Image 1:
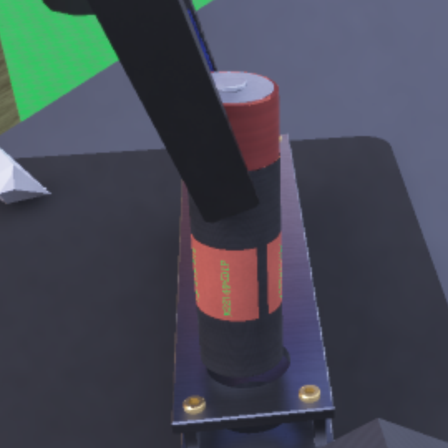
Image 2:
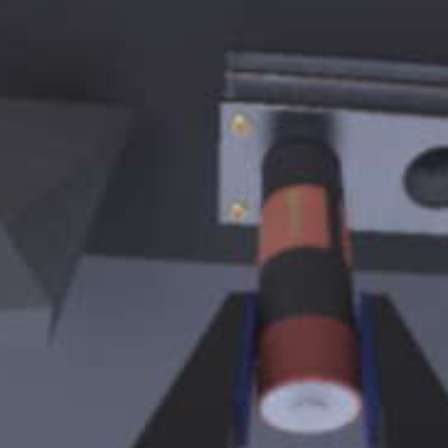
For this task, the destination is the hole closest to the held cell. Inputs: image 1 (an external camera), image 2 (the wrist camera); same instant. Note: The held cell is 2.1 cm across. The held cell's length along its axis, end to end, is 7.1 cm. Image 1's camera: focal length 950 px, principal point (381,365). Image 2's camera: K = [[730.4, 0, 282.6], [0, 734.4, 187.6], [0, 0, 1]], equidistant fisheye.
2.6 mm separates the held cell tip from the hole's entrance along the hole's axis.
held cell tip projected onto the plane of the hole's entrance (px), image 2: (301,166)

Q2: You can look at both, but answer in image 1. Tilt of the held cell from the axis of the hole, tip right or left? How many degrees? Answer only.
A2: left, 3.3°
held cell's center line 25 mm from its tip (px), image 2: (304,242)
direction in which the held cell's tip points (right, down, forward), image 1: [-0.05, 0.81, 0.58]
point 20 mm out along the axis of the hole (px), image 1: (241,297)
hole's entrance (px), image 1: (248,361)
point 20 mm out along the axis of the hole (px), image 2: (301,220)
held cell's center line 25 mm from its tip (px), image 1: (238,269)
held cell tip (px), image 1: (242,354)

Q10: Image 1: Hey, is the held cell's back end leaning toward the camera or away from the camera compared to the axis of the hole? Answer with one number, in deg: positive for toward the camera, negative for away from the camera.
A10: -1.2
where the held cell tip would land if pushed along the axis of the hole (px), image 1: (242,362)
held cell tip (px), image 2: (301,172)
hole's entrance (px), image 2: (301,170)

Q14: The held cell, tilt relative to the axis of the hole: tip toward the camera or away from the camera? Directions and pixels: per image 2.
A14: toward

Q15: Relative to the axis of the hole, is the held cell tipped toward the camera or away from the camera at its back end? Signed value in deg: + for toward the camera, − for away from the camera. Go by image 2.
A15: -3.3
